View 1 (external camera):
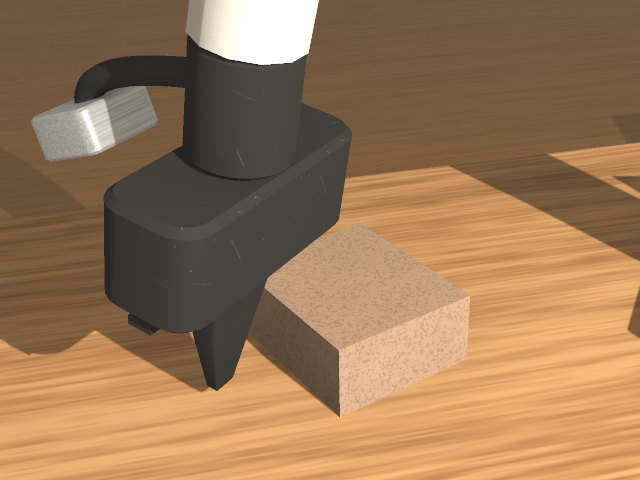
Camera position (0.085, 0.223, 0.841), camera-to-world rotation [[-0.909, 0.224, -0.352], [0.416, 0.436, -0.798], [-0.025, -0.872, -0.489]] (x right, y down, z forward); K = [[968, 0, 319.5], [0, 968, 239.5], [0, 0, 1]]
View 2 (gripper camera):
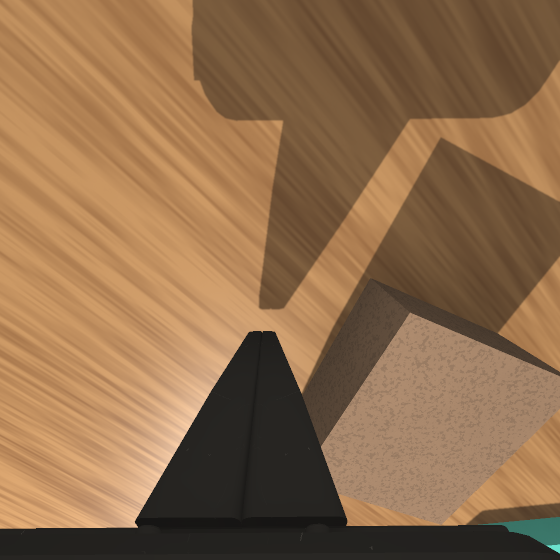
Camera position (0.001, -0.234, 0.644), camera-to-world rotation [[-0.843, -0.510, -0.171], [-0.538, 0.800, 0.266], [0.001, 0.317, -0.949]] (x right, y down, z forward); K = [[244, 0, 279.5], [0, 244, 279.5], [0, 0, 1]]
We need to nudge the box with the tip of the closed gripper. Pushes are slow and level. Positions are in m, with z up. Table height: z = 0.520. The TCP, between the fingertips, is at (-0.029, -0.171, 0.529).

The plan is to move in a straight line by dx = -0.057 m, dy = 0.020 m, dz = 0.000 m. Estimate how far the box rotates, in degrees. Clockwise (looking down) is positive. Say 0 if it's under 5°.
-24
